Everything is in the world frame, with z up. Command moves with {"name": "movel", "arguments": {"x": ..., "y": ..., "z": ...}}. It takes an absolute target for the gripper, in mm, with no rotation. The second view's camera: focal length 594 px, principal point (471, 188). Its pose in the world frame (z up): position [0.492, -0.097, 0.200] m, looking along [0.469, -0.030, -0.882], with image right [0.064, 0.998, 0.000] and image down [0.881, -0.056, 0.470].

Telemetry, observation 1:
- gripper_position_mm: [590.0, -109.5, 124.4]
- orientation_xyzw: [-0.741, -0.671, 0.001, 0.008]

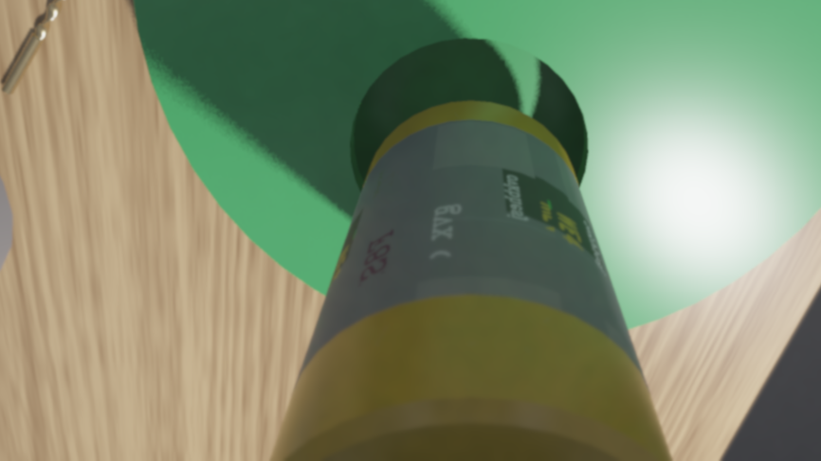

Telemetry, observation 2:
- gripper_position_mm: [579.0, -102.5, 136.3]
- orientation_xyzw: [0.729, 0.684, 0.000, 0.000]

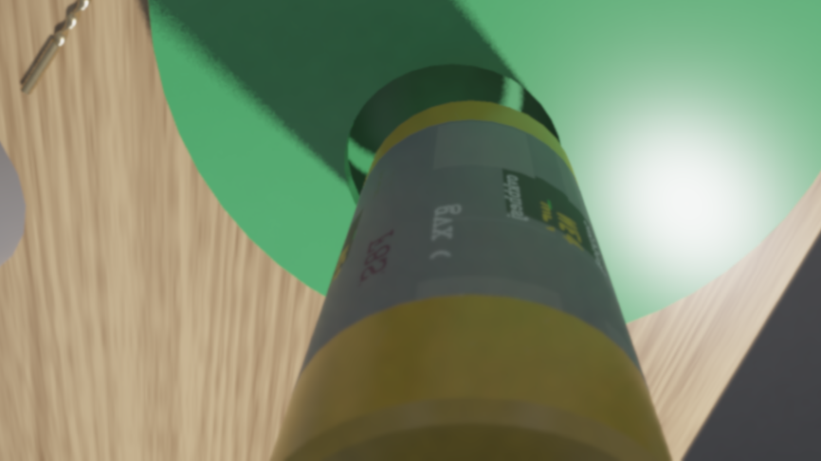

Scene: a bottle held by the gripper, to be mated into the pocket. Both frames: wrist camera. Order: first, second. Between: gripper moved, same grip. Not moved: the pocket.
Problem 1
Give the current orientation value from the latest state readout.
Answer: [0.729, 0.684, 0.000, 0.000]
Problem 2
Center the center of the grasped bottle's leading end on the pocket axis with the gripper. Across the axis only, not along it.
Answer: {"name": "movel", "arguments": {"x": 576.1, "y": -107.7, "z": 136.3}}
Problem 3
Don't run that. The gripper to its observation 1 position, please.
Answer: {"name": "movel", "arguments": {"x": 590.0, "y": -109.5, "z": 124.4}}
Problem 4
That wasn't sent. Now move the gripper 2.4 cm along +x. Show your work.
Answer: Now at [579.0, -102.5, 136.3]
Move by [24.0, 0.0, 0.0]
x: 579.0 + 24.0 = 603.0
y: -102.5 + 0.0 = -102.5
z: 136.3 + 0.0 = 136.3
Answer: {"name": "movel", "arguments": {"x": 603.0, "y": -102.5, "z": 136.3}}
